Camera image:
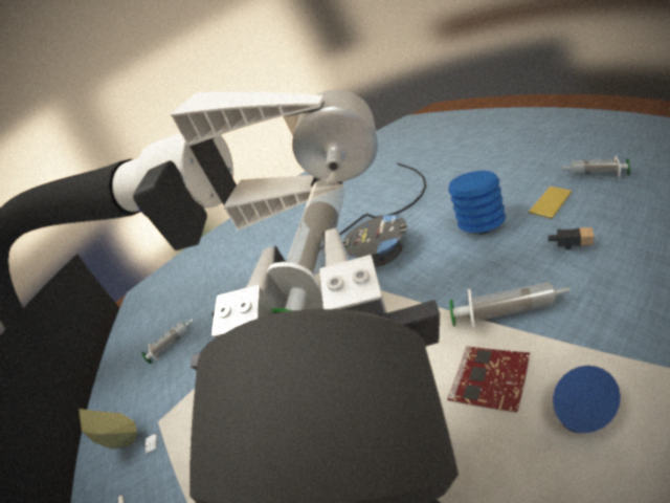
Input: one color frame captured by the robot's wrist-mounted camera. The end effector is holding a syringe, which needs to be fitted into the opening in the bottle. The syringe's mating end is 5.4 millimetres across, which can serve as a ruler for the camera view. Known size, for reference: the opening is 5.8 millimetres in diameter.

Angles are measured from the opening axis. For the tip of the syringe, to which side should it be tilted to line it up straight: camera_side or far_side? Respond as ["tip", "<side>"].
["tip", "far_side"]

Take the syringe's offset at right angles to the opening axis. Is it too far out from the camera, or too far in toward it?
Too far out from the camera, 1.4 mm.

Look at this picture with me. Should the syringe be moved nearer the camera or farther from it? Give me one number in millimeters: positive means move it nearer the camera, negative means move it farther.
+1.4 mm

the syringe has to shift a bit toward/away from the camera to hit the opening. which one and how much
toward, 1.4 mm

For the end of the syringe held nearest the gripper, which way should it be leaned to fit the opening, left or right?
right

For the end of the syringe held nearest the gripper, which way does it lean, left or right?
left
